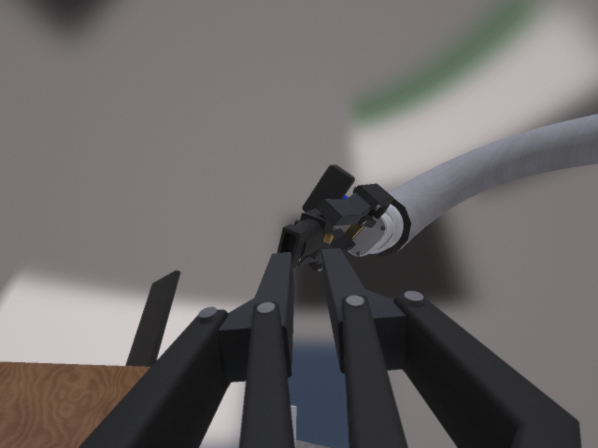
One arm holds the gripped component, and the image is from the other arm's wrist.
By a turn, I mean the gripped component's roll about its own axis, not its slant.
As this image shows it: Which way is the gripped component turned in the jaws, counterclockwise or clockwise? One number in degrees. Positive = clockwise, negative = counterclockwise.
-23
